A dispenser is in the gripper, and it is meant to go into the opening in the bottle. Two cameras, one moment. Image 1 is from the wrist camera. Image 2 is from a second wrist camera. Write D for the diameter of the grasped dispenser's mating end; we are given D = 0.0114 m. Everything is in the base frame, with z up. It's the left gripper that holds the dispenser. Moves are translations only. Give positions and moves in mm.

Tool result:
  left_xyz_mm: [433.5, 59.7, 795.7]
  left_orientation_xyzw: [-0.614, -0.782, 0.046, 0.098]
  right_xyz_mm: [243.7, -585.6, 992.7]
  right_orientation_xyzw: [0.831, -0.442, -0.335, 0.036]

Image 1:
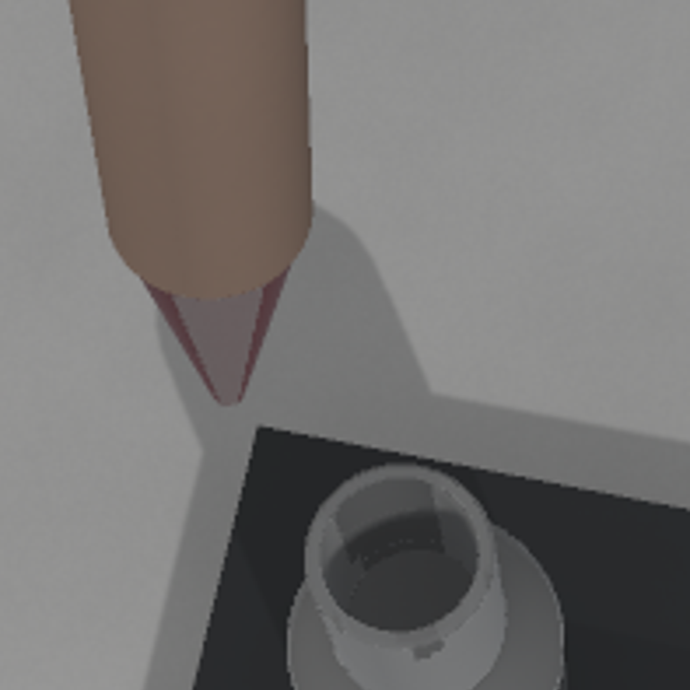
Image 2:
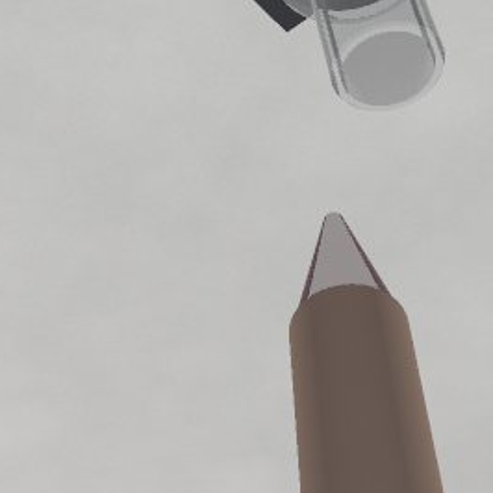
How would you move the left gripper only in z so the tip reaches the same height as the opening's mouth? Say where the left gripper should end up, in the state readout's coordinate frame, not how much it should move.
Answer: [433.5, 59.7, 773.7]
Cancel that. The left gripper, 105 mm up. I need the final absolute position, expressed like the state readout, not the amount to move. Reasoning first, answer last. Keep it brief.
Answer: Now at [433.5, 59.7, 795.7]
Move by [0.0, 0.0, 105.0]
x: 433.5 + 0.0 = 433.5
y: 59.7 + 0.0 = 59.7
z: 795.7 + 105.0 = 900.7
So: [433.5, 59.7, 900.7]
